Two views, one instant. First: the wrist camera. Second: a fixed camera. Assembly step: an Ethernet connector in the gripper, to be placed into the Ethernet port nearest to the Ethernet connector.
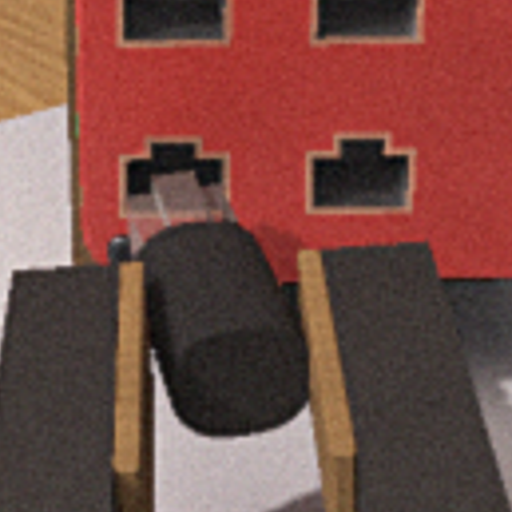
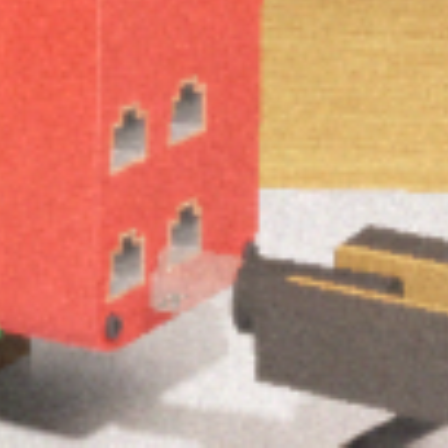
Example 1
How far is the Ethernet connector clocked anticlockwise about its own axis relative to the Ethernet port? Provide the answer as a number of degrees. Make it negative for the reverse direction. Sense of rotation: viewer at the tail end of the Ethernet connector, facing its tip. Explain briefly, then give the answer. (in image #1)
Across its tip, its midline runs from (128, 221) to (222, 208)
Matched to the Ethernet port, that would run from (128, 218) to (222, 210)
So it's rolled about 4° anticlockwise
So: 4
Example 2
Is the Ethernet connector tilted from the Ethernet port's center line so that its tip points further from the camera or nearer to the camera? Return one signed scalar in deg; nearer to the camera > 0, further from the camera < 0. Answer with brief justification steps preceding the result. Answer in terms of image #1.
Tip at (175, 214)
30 mm back along its center line: (222, 331)
If it were straight, that would be at (187, 333)
The difference has a component of 3.1 px further from the camera
At about 8.22 px/mm, that's 3.1 / 8.22 = 0.4 mm
Its tail end leans asin(0.4 / 30) = 1° that way, so its tip points nearer to the camera
So: 1
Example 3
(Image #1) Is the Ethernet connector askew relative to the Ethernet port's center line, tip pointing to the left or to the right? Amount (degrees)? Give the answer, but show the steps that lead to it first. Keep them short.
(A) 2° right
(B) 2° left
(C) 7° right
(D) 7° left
Tip at (175, 214)
30 mm back along its center line: (222, 331)
If it were straight, that would be at (187, 333)
The difference has a component of 35.1 px to the right
At about 9.38 px/mm, that's 35.1 / 9.38 = 3.7 mm
Its tail end leans asin(3.7 / 30) = 7° that way, so its tip points to the left
So: D
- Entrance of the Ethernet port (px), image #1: (174, 185)
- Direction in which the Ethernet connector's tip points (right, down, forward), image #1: [-0.24, -0.44, 0.87]
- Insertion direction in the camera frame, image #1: [-0.11, -0.45, 0.89]
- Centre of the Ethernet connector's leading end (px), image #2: (161, 280)
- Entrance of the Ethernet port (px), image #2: (126, 268)
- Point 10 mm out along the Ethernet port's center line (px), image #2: (178, 278)
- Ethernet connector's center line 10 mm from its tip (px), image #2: (216, 289)
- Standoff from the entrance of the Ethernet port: 6.8 mm
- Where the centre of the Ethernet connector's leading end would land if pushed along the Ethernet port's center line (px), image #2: (126, 273)
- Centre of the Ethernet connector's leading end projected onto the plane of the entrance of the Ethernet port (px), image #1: (173, 191)
